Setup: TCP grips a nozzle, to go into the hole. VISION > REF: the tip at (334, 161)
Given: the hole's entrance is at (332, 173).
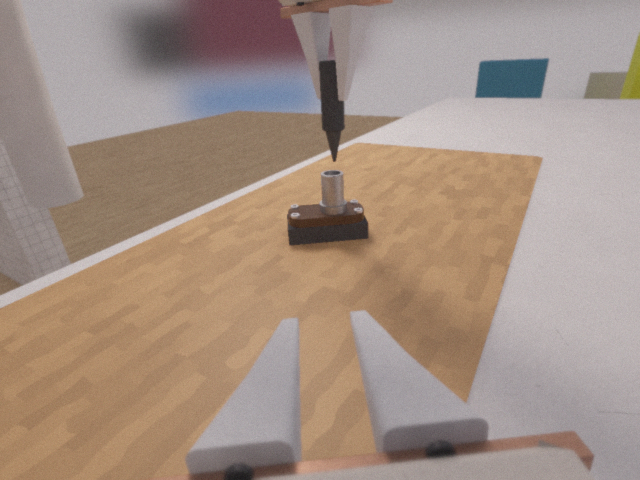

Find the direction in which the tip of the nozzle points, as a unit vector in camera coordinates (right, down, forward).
[0.05, 0.89, 0.45]

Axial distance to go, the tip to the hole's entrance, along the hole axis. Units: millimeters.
9.0 mm

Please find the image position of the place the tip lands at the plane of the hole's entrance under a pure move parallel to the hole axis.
(334, 173)

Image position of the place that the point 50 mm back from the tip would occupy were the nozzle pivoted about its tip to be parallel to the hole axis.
(332, 88)

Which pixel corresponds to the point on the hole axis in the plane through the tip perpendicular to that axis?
(331, 161)

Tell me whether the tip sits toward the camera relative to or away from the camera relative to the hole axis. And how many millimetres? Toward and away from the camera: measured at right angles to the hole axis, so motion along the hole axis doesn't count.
Unclear from this view: probably between 10.0 mm toward and 1.0 mm away. I'd look again from closer, or from another side.

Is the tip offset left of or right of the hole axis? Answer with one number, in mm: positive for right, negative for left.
2.1
